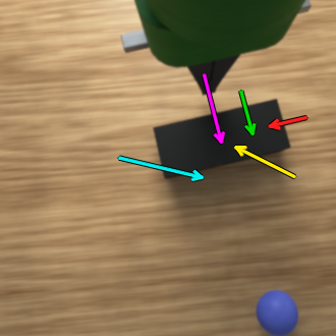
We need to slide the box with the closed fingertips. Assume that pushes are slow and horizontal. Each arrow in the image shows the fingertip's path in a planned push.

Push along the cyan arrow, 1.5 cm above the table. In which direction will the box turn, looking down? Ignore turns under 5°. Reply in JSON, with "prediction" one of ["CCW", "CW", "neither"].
{"prediction": "CCW"}
